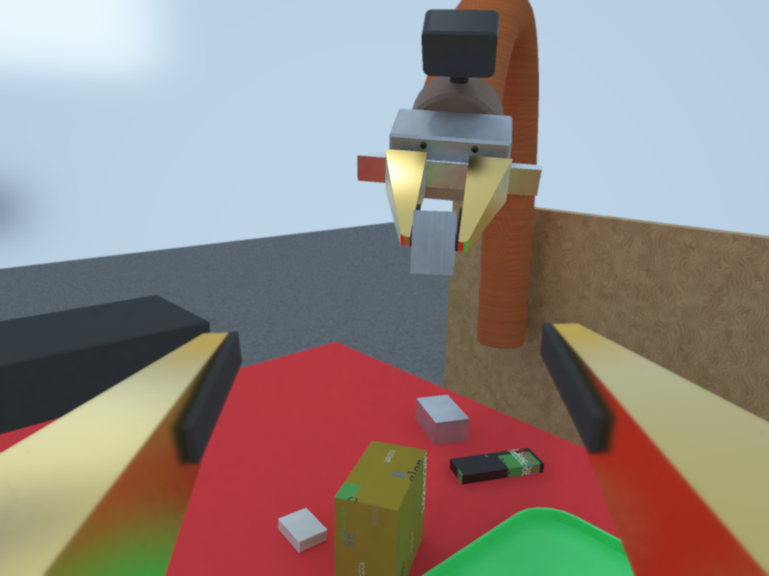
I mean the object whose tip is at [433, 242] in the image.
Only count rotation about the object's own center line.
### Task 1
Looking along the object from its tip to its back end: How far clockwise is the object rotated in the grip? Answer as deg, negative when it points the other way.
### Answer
-3
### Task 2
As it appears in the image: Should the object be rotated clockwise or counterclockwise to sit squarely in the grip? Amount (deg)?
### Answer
3° clockwise
